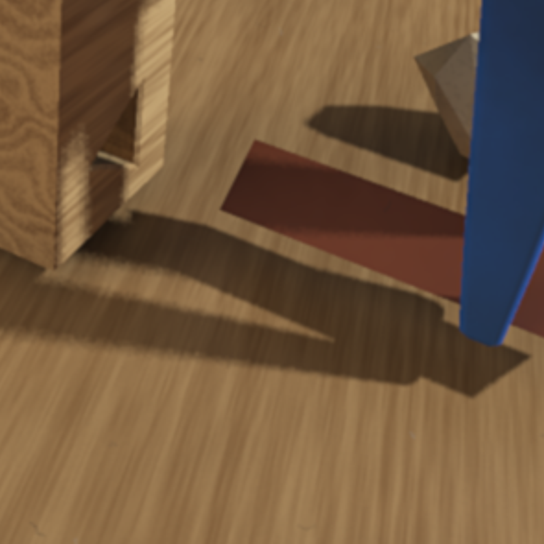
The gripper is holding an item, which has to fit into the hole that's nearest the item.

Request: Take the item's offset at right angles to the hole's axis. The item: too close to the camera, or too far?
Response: Too far

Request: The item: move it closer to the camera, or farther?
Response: Closer
